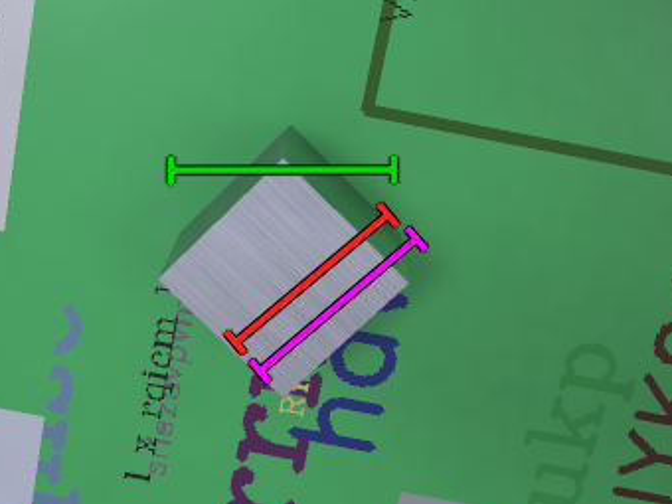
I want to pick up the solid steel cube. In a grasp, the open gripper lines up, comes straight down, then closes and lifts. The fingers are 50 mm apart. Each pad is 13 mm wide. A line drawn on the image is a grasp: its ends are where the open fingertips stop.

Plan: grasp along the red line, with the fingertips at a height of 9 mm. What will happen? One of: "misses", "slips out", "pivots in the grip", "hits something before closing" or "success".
success
